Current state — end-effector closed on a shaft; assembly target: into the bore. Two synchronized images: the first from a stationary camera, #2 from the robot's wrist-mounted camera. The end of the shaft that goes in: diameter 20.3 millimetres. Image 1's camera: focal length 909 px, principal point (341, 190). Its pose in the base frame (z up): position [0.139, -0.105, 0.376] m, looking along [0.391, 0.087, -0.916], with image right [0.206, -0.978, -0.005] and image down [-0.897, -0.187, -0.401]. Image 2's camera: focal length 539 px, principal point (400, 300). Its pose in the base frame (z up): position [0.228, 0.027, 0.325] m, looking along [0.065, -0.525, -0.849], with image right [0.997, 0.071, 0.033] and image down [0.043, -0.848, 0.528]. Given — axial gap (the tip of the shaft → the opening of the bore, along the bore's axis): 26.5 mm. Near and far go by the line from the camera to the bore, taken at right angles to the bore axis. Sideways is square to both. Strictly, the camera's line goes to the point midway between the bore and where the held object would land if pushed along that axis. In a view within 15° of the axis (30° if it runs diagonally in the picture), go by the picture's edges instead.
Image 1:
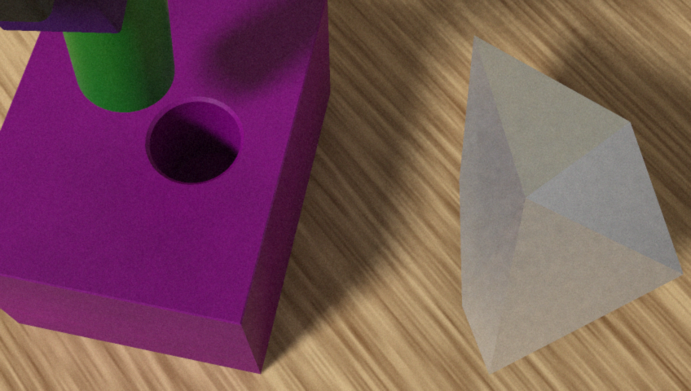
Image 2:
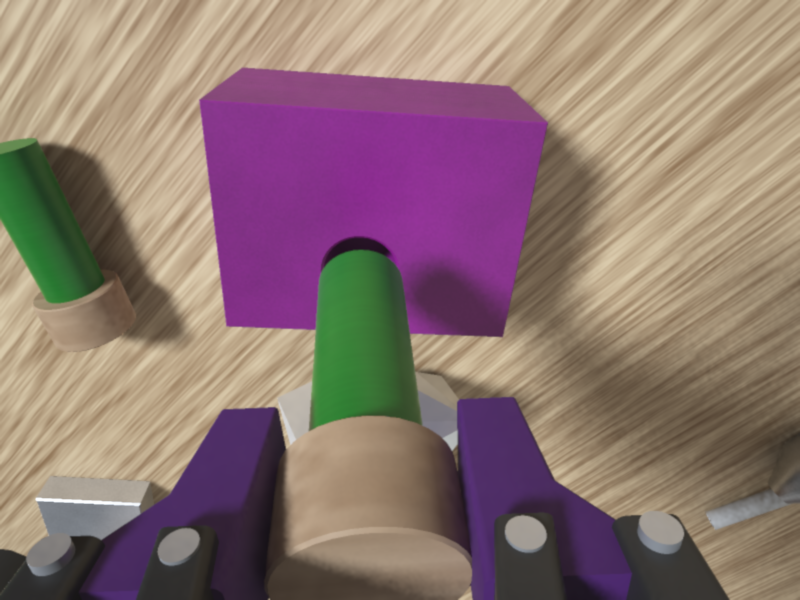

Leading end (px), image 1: (125, 70)
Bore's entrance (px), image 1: (194, 139)
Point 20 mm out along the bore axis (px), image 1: (180, 97)
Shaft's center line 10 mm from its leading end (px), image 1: (120, 43)
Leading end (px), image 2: (361, 285)
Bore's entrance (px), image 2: (360, 271)
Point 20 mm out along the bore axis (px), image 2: (358, 308)
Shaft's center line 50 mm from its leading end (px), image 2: (367, 460)
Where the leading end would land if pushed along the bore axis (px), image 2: (363, 238)
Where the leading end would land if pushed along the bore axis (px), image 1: (150, 129)

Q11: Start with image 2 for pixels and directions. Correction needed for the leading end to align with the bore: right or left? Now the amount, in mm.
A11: Left, 0.4 mm

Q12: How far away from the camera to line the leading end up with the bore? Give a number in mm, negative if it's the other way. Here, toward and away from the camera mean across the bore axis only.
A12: 10.9

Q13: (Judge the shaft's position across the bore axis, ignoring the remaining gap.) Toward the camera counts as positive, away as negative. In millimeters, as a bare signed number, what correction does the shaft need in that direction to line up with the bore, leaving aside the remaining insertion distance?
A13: -10.9

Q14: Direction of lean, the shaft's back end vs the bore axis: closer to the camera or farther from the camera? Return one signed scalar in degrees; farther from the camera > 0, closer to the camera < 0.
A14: 6

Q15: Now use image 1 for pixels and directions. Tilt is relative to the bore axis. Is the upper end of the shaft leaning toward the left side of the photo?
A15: No

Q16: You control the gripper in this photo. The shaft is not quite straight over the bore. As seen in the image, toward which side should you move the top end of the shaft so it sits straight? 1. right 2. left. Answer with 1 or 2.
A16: 2
